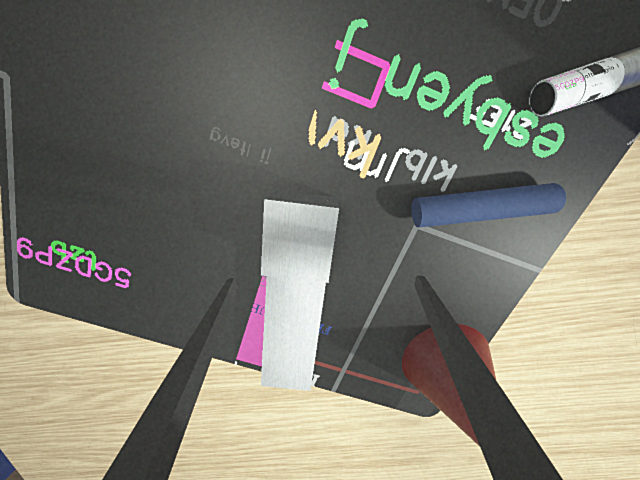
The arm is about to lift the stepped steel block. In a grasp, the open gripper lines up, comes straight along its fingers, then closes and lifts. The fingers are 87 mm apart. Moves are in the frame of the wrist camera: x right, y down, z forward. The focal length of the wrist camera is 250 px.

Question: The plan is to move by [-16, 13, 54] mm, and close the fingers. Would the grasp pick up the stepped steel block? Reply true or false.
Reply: true
